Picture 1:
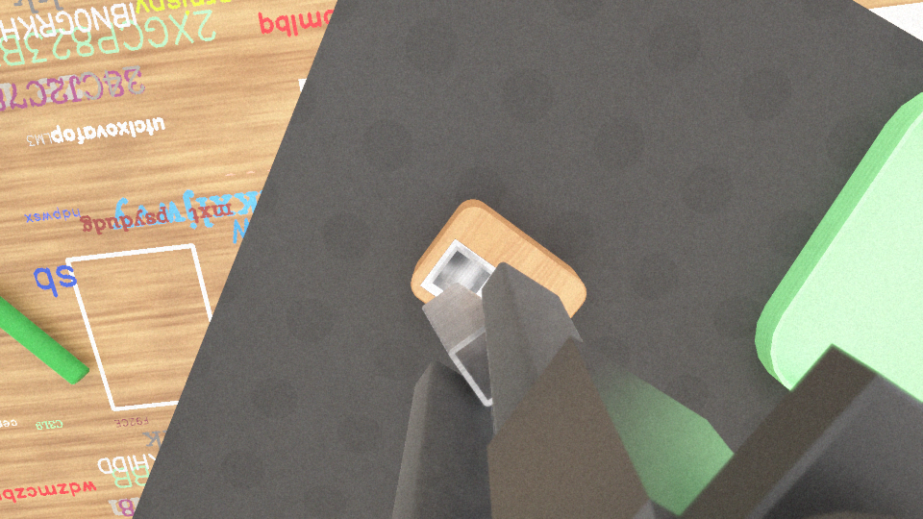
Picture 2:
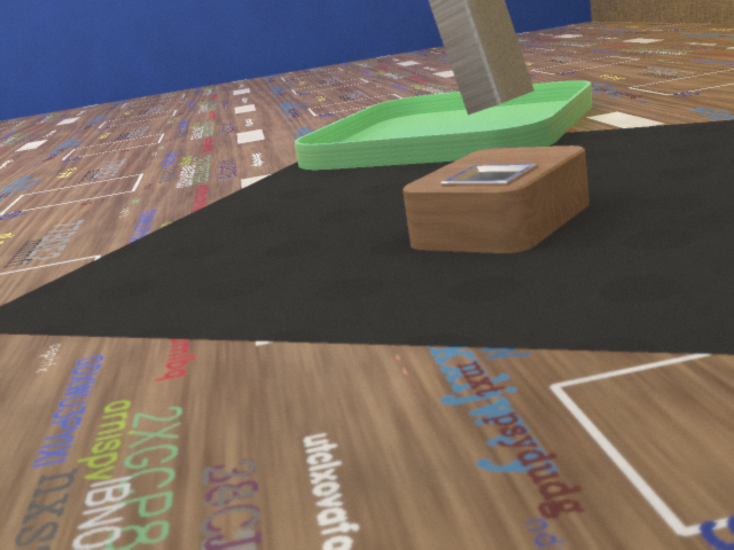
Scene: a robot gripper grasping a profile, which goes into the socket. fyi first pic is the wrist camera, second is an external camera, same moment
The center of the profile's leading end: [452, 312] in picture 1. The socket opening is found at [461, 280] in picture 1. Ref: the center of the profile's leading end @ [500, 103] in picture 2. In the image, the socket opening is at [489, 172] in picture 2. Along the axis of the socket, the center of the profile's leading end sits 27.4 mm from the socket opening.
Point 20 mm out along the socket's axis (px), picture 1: [461, 292]
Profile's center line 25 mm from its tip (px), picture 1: [460, 321]
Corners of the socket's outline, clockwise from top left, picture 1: [457, 251], [491, 275], [466, 308], [432, 284]
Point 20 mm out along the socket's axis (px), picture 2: [484, 123]
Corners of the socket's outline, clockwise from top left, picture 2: [455, 179], [478, 167], [524, 166], [501, 178]
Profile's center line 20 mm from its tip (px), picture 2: [484, 53]
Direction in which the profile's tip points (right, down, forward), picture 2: [0.34, 0.93, 0.14]
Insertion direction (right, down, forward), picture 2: [0.15, 0.94, 0.30]
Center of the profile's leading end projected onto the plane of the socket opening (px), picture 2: [508, 172]
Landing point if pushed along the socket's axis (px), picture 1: [453, 293]
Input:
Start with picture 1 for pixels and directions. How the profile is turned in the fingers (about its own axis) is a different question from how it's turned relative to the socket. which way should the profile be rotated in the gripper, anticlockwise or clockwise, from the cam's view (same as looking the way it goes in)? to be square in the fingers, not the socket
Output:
anticlockwise
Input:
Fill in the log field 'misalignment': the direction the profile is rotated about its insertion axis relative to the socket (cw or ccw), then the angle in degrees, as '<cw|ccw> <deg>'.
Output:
cw 20
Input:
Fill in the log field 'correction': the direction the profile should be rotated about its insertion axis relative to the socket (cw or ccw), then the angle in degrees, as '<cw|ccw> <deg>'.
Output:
ccw 20
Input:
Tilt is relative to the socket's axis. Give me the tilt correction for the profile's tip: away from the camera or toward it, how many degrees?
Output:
Toward the camera, 12°
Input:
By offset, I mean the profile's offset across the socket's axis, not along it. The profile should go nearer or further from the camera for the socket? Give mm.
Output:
Nearer, 6.8 mm.
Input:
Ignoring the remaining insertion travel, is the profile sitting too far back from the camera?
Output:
Yes.
